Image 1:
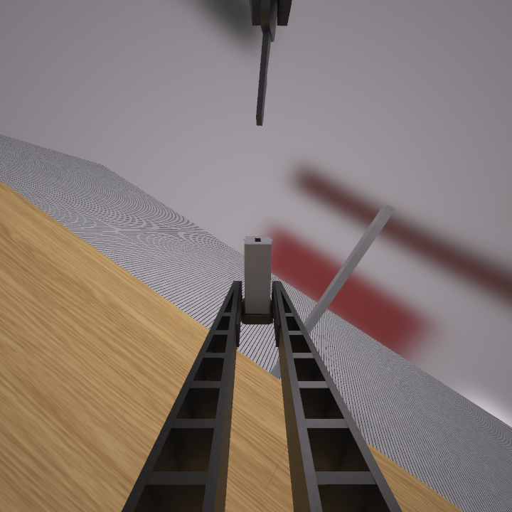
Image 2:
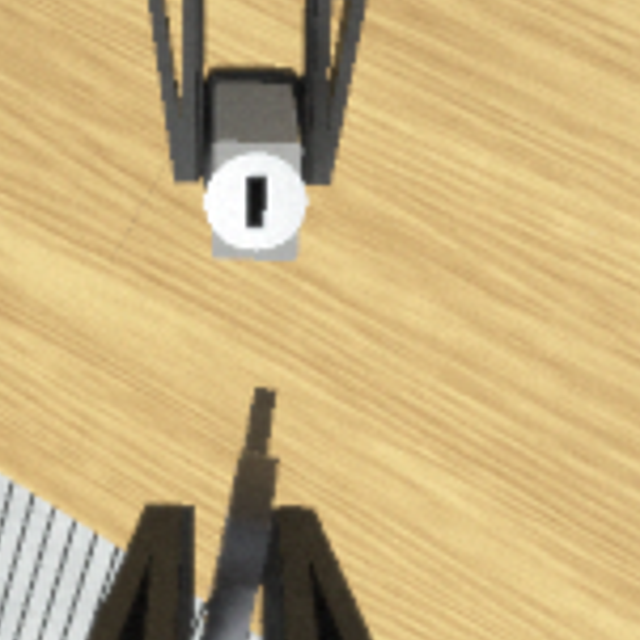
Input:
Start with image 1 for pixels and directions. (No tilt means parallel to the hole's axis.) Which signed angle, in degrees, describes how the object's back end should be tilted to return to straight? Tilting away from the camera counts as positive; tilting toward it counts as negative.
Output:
+4°

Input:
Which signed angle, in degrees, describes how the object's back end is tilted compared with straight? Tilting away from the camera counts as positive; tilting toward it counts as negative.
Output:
-4°

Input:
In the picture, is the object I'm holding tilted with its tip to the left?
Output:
Yes

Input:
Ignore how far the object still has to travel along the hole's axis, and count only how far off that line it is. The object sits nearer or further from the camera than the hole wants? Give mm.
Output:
Further, 7.0 mm.
